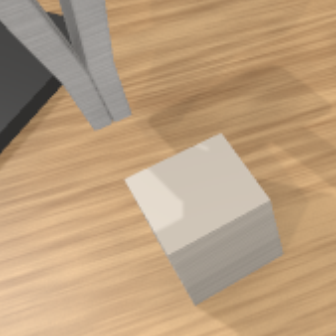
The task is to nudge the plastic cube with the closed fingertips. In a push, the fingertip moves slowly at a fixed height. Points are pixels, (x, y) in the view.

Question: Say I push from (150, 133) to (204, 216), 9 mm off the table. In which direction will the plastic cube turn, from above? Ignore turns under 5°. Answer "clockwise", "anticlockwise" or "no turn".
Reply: no turn
